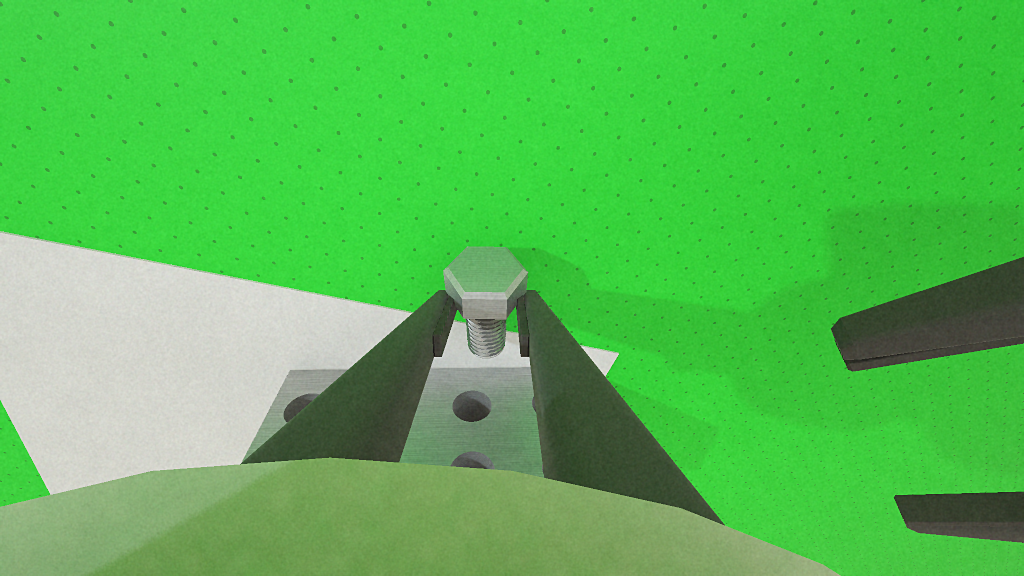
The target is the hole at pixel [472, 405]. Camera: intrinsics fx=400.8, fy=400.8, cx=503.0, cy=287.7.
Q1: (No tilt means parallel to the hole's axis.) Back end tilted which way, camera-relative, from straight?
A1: Toward the camera.

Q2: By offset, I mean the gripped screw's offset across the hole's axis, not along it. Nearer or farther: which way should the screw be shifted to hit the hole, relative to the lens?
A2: Nearer

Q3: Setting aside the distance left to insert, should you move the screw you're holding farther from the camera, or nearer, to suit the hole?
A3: Nearer

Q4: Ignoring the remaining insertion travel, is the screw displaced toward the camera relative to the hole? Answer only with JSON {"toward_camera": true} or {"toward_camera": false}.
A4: {"toward_camera": false}

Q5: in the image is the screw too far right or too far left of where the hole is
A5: too far right

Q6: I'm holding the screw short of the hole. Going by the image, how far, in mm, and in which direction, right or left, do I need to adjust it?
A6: 6 mm, left

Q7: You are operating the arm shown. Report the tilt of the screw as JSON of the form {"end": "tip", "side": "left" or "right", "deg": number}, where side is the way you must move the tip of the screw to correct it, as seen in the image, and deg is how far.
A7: {"end": "tip", "side": "left", "deg": 2}

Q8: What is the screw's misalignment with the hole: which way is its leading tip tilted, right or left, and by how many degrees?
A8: Right, 2 degrees

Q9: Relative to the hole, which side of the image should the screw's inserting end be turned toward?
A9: Left
